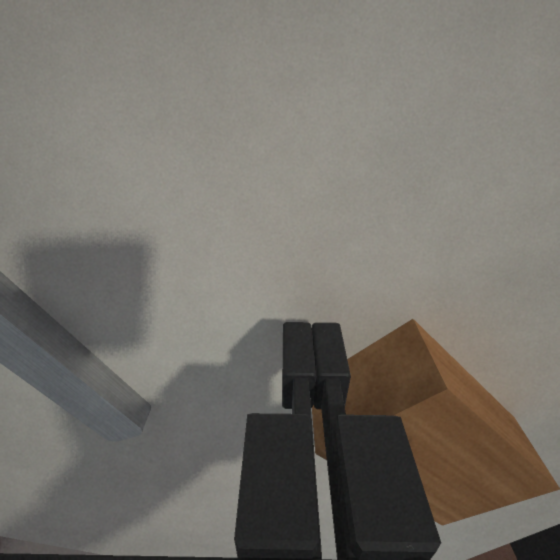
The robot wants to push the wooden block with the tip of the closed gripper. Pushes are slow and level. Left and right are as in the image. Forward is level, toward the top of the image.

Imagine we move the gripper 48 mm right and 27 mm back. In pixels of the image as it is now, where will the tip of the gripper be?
(431, 390)

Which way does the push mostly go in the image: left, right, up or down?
right

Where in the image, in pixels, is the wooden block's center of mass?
(429, 433)

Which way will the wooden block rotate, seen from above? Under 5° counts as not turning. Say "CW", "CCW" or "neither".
CW
